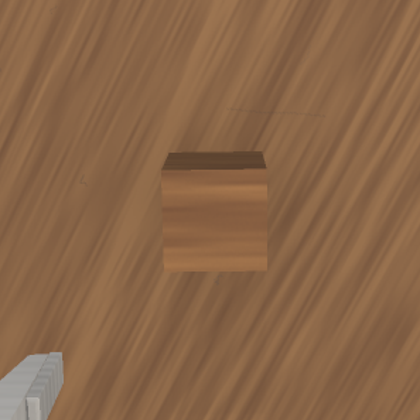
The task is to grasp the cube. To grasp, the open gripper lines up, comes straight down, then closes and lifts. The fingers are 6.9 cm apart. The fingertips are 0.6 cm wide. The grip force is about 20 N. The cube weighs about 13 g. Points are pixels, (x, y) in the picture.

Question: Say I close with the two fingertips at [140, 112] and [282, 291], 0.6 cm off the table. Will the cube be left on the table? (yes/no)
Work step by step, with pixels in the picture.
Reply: Way in: clear.
The fingers overlap it by 2.2 cm from their tips.
Width at the pads: 3.7 cm
Once gripped, the pads press on it about 10° from head-on.
Weight: about 13 g
Center of mass: [215, 208], 0.2 cm horizontally from the middle of where it's gripped
The pads can hold that.
Answer: no
